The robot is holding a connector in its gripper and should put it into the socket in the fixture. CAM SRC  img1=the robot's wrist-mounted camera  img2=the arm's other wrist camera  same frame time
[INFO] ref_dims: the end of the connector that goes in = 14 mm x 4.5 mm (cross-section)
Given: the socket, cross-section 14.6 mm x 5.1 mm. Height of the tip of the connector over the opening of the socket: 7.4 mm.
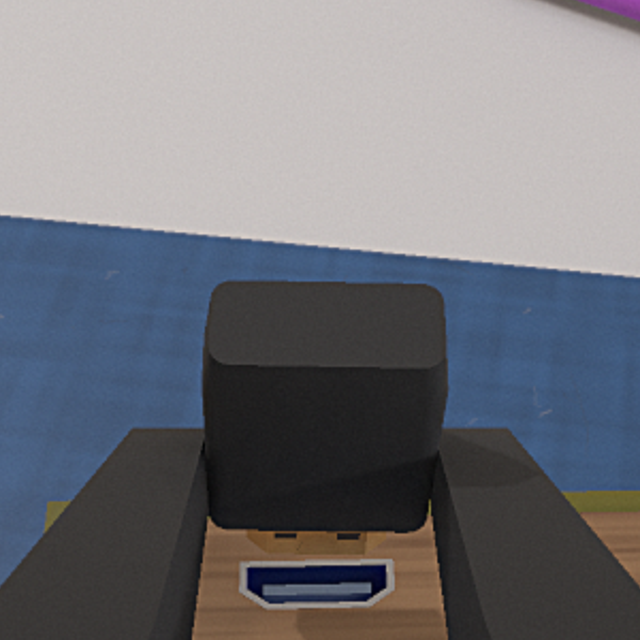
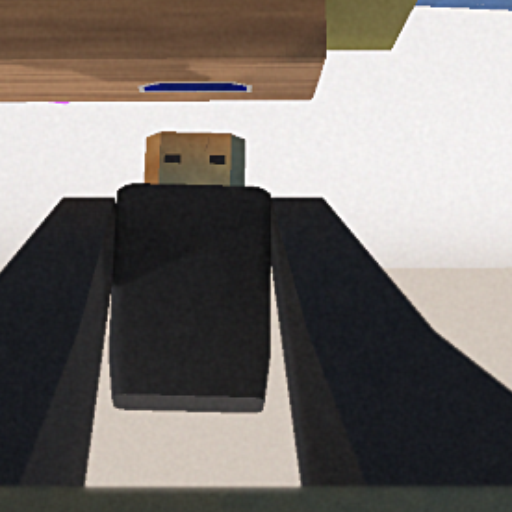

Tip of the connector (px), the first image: (316, 535)
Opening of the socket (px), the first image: (317, 584)
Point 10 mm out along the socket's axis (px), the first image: (317, 517)
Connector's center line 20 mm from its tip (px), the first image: (321, 434)
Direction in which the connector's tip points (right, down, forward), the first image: [-0.03, 0.51, 0.86]
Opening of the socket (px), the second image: (195, 87)
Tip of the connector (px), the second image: (195, 138)
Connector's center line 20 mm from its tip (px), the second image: (191, 271)
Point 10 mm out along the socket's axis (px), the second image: (195, 156)
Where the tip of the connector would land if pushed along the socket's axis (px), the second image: (195, 87)
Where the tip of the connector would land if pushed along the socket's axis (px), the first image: (316, 584)

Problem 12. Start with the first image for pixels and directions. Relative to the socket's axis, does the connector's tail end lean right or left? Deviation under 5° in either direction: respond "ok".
ok

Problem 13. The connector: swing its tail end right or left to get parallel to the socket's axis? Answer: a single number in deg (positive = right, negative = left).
-1.5

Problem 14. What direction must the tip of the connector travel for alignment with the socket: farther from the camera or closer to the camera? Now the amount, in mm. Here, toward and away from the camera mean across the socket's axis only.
0 mm

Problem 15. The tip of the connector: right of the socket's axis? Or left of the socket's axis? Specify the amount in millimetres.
0 mm

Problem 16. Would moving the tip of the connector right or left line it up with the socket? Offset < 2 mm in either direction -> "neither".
neither

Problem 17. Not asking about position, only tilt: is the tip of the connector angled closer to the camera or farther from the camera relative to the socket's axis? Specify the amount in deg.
15.7° farther
